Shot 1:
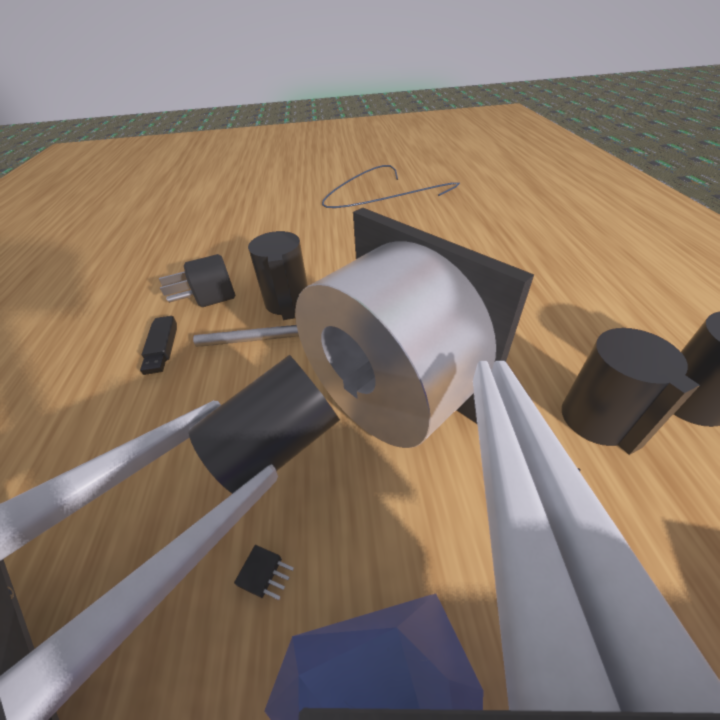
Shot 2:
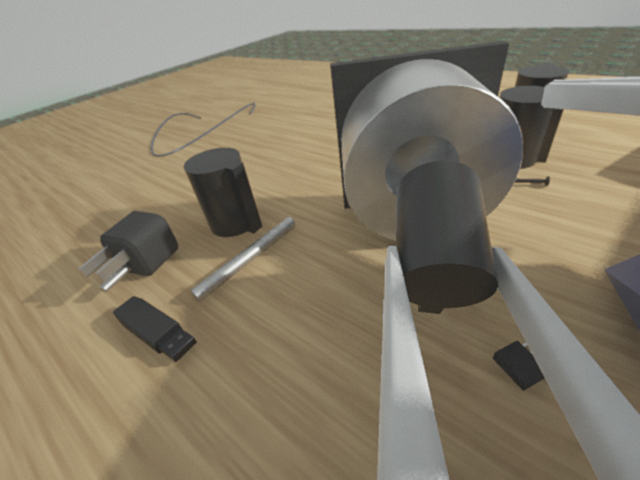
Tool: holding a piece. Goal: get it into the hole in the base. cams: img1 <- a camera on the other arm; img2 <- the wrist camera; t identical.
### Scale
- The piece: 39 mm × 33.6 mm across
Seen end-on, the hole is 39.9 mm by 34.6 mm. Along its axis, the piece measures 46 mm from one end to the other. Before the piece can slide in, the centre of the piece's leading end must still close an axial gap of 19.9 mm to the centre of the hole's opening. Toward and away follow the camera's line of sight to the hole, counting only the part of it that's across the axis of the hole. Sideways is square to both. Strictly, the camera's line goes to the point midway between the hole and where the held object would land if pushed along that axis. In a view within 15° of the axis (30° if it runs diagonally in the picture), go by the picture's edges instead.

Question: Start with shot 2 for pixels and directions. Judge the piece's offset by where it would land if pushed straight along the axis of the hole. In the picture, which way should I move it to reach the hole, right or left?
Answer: left
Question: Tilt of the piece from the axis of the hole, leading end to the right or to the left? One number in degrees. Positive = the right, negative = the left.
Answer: 14
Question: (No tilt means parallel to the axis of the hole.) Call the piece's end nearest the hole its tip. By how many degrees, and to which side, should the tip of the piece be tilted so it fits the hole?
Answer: 14° to the left
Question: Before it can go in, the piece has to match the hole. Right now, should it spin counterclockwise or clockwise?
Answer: counterclockwise
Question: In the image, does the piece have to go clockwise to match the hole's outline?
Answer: No.
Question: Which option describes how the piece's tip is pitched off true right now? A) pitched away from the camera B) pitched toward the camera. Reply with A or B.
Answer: B
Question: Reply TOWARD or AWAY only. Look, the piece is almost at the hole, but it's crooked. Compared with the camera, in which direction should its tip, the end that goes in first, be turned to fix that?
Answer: AWAY
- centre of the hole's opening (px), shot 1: (347,360)
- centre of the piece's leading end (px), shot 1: (314,387)
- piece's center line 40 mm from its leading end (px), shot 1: (231,451)
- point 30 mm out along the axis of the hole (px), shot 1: (291,400)
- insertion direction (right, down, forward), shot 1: [0.72, -0.52, 0.46]
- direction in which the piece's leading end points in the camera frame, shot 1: [0.78, -0.60, 0.18]
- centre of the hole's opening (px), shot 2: (422,171)
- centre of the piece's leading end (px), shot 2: (437,191)
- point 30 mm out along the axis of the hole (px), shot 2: (437,206)
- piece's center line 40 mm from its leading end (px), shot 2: (443,273)
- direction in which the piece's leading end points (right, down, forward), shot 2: [0.13, -0.83, 0.55]
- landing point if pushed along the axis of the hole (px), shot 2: (426,168)
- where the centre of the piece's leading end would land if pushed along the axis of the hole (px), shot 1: (350,361)
